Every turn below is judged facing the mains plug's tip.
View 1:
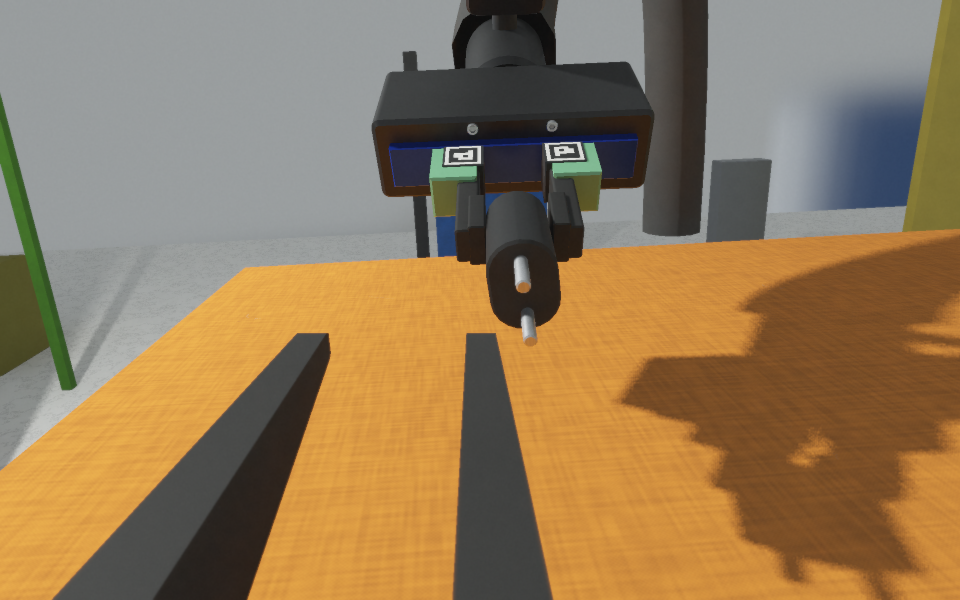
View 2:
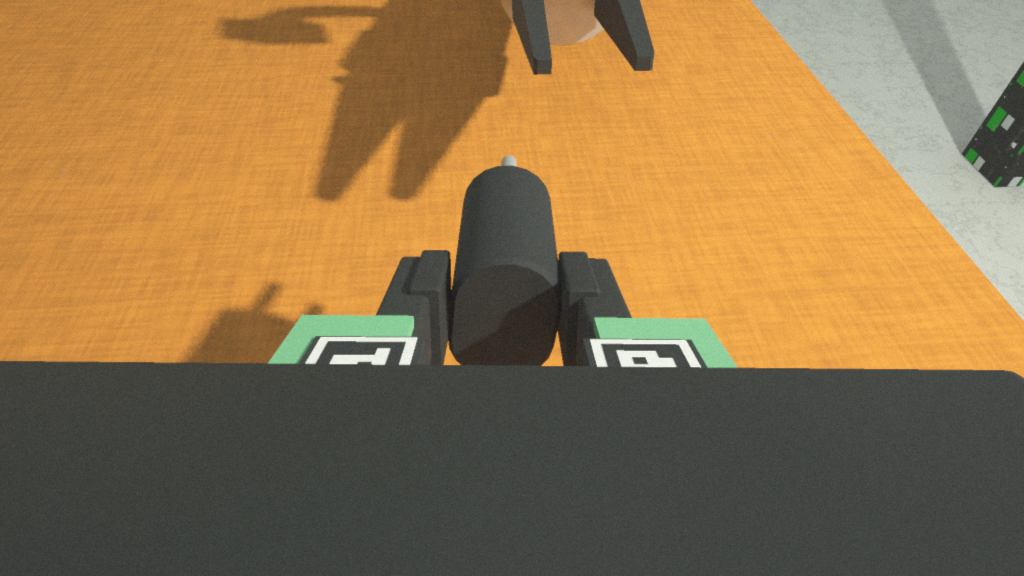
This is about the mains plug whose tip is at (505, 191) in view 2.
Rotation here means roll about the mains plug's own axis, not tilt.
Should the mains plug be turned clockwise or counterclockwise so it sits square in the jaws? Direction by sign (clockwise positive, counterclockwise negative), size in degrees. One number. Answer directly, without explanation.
5.9

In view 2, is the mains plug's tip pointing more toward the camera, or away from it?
away
